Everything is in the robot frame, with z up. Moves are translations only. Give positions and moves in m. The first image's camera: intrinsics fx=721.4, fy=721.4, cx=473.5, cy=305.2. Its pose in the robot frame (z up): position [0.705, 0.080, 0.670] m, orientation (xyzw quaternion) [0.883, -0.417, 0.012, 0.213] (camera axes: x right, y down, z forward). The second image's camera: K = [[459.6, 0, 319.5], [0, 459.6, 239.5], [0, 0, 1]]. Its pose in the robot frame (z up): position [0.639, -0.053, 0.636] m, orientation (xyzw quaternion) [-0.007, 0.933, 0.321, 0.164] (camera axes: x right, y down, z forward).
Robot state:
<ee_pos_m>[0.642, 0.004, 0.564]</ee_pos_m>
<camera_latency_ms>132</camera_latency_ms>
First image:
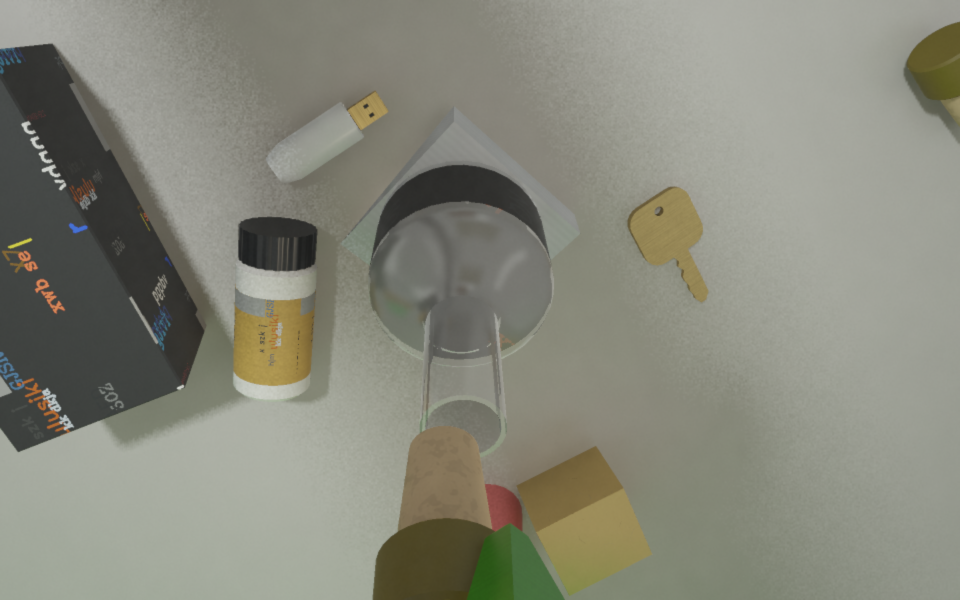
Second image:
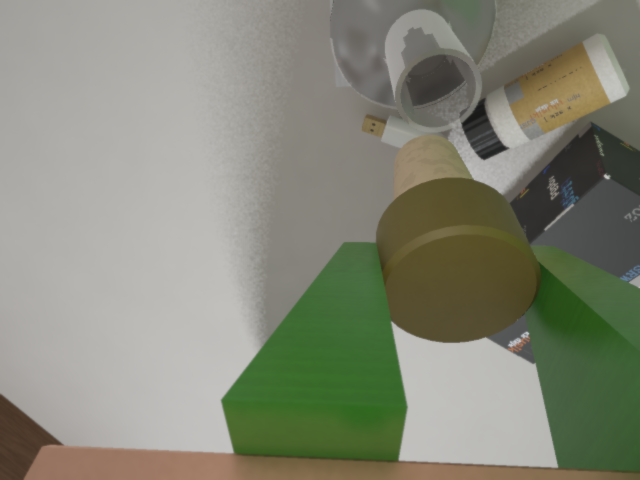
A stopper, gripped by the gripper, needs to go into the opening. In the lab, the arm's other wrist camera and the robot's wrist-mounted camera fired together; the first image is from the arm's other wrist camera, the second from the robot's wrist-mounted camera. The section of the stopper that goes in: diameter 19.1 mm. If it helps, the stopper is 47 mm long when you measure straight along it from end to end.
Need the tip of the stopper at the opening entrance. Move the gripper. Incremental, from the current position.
[0.000, -0.011, -0.020]
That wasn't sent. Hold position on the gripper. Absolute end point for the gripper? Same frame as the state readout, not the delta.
[0.642, 0.004, 0.564]
